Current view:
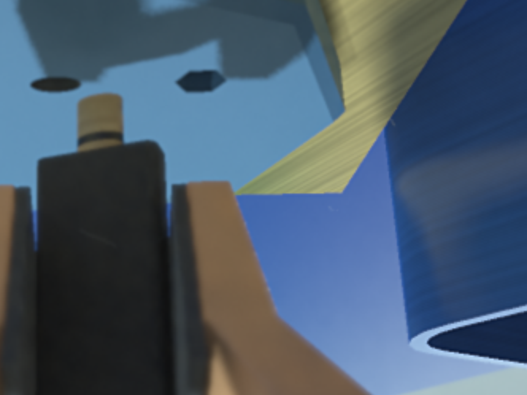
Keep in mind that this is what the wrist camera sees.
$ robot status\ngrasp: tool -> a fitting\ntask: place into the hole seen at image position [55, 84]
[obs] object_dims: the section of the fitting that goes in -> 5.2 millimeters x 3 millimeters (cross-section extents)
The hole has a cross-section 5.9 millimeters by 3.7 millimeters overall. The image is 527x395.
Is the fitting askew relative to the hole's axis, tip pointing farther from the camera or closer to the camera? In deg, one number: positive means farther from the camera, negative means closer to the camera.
1.9

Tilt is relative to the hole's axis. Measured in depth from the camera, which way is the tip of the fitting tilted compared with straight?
Away from the camera

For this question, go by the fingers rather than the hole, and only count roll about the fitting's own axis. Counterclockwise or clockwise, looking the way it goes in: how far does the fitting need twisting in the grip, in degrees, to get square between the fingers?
clockwise, 18.6 degrees

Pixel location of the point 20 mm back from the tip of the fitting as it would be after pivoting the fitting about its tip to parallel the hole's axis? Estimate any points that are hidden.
[102, 278]

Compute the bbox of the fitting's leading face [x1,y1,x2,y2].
[76, 92, 122, 108]

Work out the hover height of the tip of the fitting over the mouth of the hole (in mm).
4.5

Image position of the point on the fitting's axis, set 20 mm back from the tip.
[102, 276]

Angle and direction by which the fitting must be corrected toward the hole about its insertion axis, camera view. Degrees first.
18.6° clockwise

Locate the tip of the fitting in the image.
[99, 100]

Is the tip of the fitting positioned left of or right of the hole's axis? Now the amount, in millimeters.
4.8 mm right

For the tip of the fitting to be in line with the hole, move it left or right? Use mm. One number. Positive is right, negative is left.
-4.8

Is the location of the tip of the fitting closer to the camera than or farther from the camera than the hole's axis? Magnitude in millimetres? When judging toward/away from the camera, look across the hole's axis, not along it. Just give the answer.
4.6 mm closer

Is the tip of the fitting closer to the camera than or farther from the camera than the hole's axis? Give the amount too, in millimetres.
4.6 mm closer

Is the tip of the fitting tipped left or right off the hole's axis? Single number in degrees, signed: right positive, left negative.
0.1

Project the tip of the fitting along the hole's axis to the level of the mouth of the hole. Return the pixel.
[98, 63]

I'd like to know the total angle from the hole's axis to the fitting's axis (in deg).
1.9
